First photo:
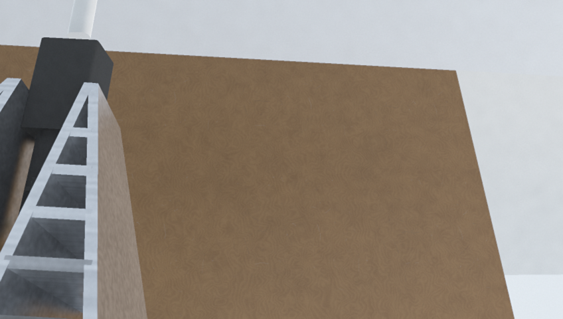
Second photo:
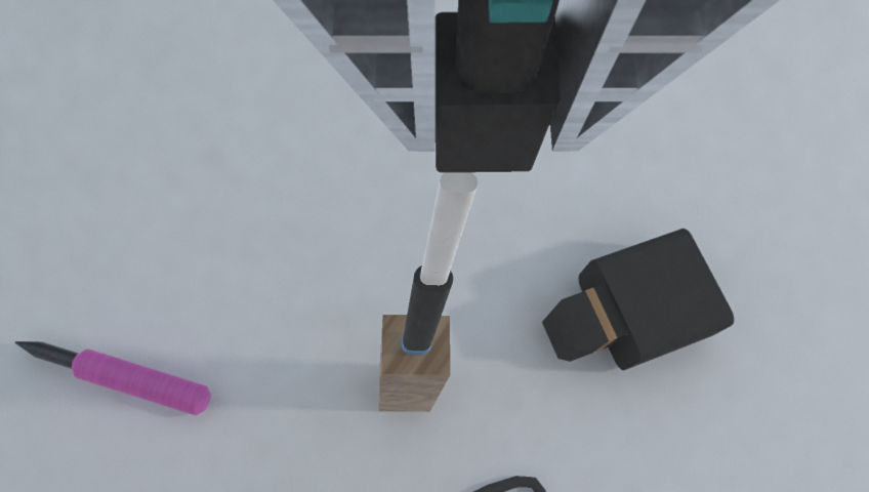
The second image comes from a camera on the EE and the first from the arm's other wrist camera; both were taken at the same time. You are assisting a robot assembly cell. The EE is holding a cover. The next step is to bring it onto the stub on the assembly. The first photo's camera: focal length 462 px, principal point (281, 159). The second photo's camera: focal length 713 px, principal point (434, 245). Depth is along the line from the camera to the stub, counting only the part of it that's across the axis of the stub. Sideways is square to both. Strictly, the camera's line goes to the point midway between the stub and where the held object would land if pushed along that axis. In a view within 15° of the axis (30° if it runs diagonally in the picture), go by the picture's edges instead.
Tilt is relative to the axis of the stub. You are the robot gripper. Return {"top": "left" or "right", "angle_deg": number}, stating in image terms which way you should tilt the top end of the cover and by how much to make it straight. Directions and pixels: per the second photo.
{"top": "right", "angle_deg": 3}

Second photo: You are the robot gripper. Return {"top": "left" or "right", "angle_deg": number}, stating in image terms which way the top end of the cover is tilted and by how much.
{"top": "left", "angle_deg": 3}

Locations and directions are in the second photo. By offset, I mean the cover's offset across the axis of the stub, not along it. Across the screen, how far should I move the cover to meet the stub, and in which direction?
1.5 mm to the left

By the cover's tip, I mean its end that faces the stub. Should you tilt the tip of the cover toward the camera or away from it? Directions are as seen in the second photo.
toward

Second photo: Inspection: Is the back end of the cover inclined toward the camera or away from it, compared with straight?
The back end is inclined 9° toward the camera.

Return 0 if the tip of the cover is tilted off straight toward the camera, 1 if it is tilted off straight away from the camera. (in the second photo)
1

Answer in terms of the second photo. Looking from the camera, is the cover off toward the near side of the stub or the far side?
Far side
